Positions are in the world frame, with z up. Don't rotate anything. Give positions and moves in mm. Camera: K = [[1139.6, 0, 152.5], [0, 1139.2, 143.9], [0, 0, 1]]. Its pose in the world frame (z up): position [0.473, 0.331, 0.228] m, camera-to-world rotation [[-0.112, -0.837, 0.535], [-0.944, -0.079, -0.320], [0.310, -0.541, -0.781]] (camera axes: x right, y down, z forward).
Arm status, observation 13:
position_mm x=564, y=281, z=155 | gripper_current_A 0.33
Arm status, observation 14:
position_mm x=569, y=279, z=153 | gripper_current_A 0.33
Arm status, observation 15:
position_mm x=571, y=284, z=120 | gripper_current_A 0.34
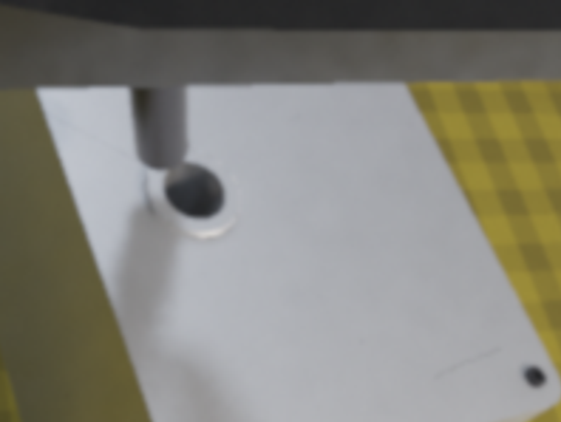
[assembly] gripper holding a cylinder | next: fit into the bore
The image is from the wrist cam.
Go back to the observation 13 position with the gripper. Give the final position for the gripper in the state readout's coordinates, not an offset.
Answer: x=564, y=281, z=155
